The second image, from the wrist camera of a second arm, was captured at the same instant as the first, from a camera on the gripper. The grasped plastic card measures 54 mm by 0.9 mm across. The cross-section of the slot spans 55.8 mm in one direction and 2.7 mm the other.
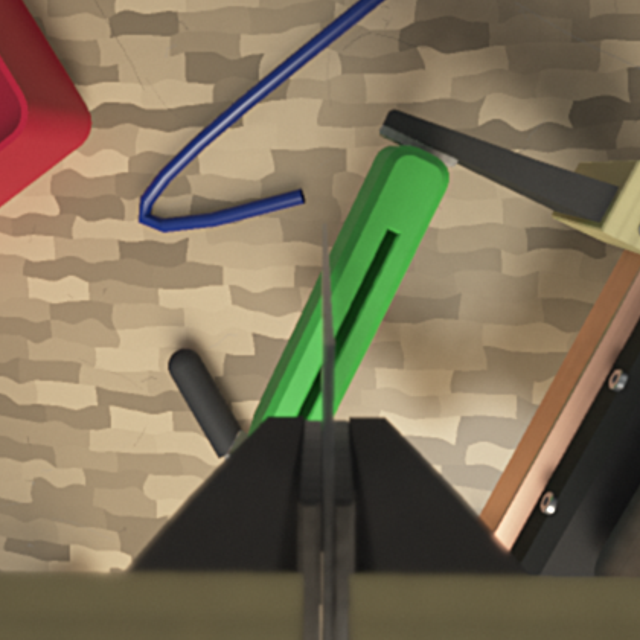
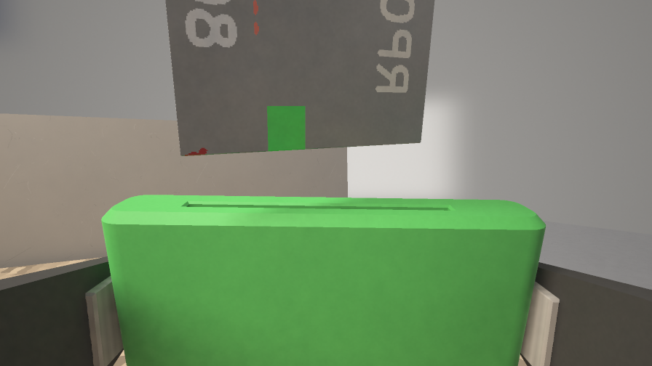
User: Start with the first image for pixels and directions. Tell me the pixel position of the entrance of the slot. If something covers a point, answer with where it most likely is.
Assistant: [338, 342]
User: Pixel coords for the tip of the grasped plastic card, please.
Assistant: [324, 352]
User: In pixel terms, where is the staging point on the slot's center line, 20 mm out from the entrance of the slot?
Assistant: [340, 371]
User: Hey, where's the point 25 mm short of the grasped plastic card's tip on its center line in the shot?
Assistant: [324, 395]
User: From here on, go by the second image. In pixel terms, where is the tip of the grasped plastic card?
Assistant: [318, 148]
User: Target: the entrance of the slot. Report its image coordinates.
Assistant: [318, 205]
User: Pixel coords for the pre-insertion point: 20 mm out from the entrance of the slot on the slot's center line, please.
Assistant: [319, 109]
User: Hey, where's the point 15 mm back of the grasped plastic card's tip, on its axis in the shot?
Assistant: [320, 74]
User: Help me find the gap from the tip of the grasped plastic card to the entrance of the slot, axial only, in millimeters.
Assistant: 11.7
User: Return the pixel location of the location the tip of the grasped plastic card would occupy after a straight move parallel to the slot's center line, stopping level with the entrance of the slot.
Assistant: [318, 200]
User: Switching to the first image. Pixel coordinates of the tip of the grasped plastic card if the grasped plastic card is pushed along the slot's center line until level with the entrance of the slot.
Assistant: [324, 336]
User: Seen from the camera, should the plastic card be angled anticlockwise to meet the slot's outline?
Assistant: No
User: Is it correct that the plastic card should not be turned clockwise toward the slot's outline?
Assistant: No
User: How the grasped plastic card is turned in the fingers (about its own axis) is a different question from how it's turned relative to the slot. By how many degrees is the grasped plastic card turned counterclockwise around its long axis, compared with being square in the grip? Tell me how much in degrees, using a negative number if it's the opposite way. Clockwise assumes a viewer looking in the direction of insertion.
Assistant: 0
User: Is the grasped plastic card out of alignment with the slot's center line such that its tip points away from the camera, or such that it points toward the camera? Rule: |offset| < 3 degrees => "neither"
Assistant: neither
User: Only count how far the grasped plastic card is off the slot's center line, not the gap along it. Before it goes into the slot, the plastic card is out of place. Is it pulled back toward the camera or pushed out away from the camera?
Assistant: Pulled back
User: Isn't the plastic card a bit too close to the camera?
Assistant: Yes
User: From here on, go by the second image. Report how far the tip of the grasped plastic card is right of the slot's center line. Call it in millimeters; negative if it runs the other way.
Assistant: -0.1
